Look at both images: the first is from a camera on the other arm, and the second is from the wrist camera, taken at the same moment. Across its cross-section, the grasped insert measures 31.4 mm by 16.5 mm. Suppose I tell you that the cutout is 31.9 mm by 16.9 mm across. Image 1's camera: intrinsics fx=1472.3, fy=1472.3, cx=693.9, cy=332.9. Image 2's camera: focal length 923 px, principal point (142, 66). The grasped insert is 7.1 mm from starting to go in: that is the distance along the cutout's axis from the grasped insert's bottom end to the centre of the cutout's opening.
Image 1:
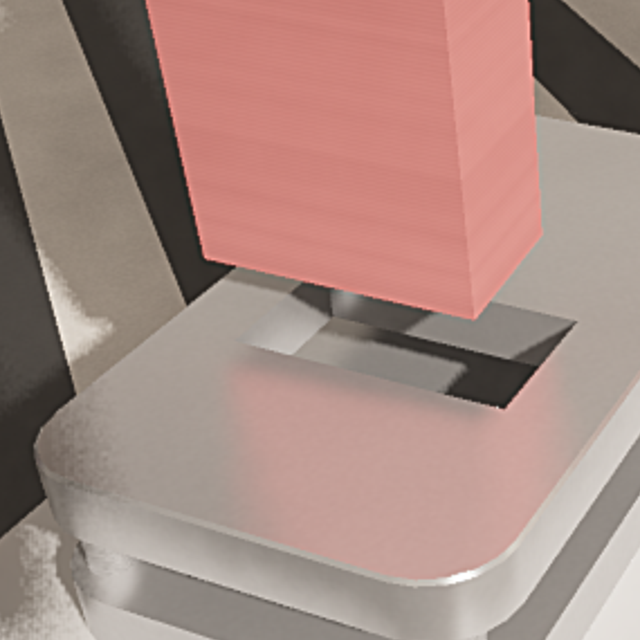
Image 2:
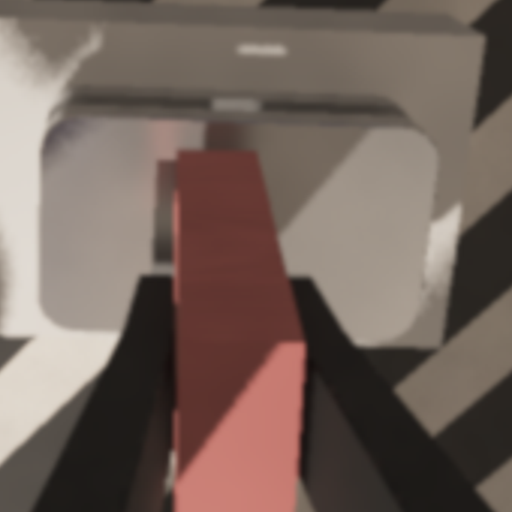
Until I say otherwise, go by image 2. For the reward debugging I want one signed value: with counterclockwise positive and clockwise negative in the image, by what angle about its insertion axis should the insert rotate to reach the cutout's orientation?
-2°
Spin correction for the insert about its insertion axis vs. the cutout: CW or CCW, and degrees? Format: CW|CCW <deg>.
CW 2
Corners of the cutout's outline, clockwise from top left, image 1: (234, 340), (324, 262), (578, 321), (504, 409)
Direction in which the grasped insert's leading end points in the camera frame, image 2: [0.03, -0.28, 0.96]
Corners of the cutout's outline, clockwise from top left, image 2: (156, 159), (236, 161), (226, 296), (150, 294)
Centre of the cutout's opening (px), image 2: (192, 229)
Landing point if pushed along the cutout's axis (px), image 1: (383, 302)
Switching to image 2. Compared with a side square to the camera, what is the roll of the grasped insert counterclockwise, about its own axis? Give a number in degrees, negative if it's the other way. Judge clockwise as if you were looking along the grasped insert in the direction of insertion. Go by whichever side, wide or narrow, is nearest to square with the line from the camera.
-7
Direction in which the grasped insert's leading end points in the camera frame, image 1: [-0.01, 0.80, 0.60]
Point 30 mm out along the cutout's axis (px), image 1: (375, 69)
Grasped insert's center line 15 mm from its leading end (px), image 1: (358, 122)
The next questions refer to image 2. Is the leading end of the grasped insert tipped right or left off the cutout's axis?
Right
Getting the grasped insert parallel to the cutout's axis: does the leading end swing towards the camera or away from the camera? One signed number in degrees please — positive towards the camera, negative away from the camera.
-1
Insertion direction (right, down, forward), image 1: [-0.01, 0.83, 0.56]
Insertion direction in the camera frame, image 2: [-0.02, -0.26, 0.97]
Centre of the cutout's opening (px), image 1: (408, 331)
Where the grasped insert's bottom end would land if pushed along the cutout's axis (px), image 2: (211, 206)
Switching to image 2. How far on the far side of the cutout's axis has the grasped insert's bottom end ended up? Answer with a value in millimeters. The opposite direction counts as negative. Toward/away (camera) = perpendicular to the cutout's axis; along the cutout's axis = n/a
-4.4
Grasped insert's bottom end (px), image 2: (214, 220)
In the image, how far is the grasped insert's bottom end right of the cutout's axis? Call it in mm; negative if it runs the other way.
5.0
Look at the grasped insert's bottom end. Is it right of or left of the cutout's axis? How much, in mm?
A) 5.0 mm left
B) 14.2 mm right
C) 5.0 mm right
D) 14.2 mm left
C
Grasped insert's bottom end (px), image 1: (375, 246)
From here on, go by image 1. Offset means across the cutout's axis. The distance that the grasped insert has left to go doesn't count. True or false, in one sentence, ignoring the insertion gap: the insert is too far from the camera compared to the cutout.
True, it is too far from the camera.
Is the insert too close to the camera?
No.
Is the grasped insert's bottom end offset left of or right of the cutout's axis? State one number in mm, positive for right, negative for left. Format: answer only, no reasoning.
-2.2
